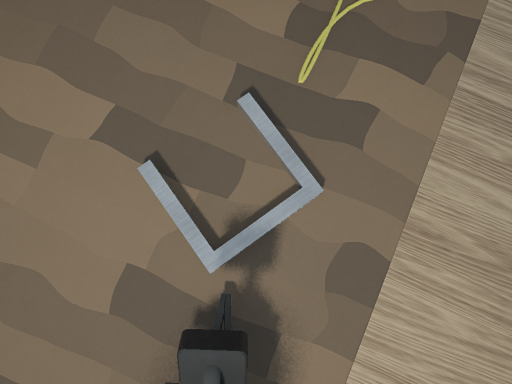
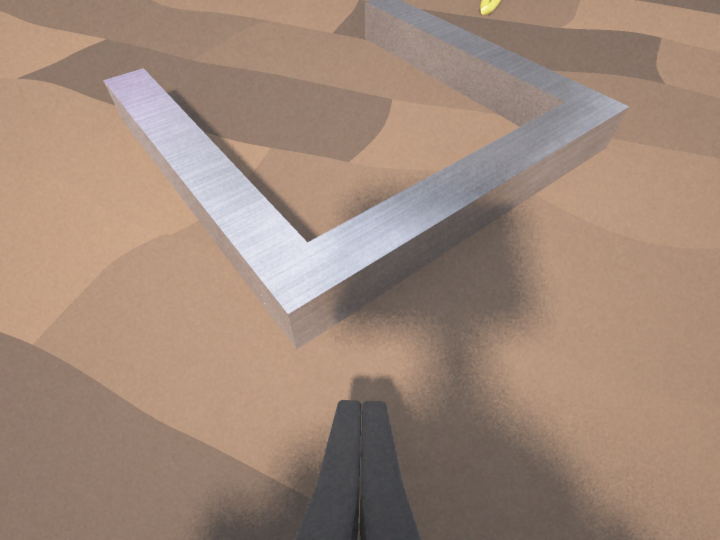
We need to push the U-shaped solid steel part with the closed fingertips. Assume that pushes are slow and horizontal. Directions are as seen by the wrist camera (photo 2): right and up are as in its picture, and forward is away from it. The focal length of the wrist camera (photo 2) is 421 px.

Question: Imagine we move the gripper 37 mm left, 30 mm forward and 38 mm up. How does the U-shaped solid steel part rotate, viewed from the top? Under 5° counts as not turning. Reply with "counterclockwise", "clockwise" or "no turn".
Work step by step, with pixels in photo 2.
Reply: The push goes from [361, 424] to [234, 256].
In photo 2, it goes mostly up.
The center of mass is at [387, 135].
The push's line passes left of the center of mass.
Pushing up, left of the center of mass, turns it clockwise.
Answer: clockwise
